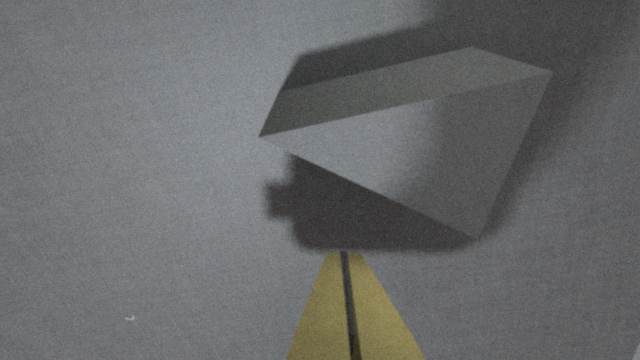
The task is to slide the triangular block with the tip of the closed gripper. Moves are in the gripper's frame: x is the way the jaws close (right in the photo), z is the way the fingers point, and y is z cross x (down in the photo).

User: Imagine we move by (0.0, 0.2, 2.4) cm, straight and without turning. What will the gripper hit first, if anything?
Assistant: The table

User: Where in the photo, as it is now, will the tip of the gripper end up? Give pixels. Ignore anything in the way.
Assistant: (339, 228)

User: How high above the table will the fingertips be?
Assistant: -0.6 cm
